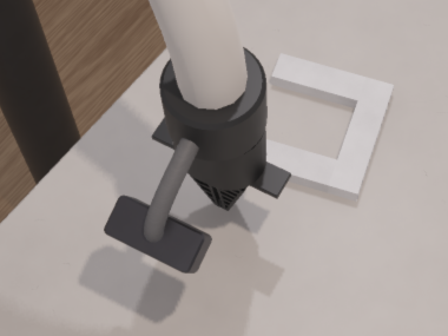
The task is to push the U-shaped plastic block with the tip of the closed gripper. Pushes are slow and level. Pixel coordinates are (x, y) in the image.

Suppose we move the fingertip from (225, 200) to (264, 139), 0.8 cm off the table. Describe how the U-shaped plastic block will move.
It slides, and turns clockwise by about 15° (seen from above).

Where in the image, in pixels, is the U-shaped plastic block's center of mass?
(327, 128)

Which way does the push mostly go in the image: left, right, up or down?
up
